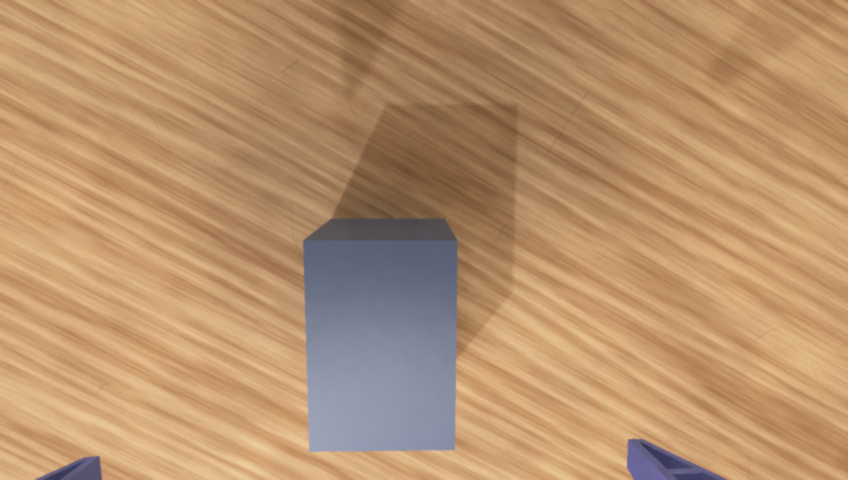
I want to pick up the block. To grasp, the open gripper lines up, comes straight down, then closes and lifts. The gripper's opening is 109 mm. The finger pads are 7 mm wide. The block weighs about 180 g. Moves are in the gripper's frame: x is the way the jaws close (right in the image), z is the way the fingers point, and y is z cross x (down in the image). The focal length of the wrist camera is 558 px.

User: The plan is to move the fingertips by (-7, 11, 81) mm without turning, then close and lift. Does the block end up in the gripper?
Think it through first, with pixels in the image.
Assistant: Open fingertips: (210, 372) and (520, 363)
Their height above the table: 42 mm
Way in: clear.
The fingers overlap it by 21 mm from their tips.
Width at the pads: 47 mm
Once gripped, the pads press on it head-on.
Weight: about 180 g
Center of mass: (385, 319), 14 mm horizontally from the middle of where it's gripped
The pads can hold that.
Answer: Yes

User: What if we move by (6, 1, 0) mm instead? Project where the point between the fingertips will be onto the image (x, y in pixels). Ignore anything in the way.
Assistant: (394, 464)
